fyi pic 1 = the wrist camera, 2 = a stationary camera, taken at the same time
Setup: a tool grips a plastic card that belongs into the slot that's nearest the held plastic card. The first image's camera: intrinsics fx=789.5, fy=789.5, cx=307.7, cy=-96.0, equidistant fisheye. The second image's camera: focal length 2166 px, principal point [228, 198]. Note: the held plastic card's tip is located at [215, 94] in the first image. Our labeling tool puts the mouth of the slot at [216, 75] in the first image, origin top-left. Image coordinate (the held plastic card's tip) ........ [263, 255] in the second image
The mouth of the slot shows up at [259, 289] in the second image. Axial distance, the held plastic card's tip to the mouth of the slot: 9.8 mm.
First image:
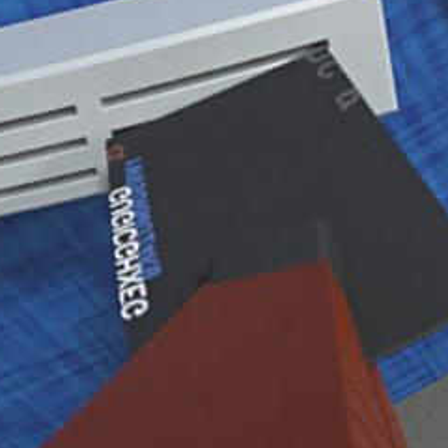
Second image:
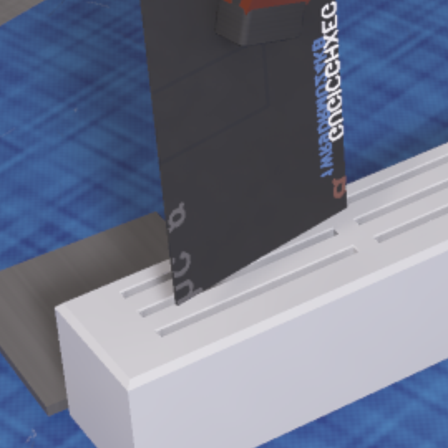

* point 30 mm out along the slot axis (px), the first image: [239, 134]
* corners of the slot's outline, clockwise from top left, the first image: [99, 99], [327, 39], [329, 48], [102, 109]
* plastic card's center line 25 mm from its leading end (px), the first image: [236, 153]
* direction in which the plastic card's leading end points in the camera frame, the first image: [-0.27, -0.24, 0.93]
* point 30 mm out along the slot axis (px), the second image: [252, 190]
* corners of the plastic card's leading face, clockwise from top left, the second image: [179, 302], [340, 209], [343, 210], [182, 304]
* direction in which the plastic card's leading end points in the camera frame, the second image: [0.08, 0.82, 0.57]
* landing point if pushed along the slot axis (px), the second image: [265, 287]
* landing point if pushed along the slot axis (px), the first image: [208, 77]

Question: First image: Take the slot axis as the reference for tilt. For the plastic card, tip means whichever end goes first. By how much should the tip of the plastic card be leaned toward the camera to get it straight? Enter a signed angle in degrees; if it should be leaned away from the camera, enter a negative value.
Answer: -2°

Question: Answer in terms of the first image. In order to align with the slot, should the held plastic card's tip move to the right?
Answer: yes

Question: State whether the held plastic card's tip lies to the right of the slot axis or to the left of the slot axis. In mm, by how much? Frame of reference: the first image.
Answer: 2 mm left

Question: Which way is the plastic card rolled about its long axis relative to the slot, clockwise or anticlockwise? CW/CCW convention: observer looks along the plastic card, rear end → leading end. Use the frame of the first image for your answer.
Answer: anticlockwise

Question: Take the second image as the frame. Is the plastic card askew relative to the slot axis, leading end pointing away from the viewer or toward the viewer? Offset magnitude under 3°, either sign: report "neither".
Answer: neither

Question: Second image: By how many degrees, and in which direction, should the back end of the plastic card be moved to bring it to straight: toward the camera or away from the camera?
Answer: 2°, toward the camera
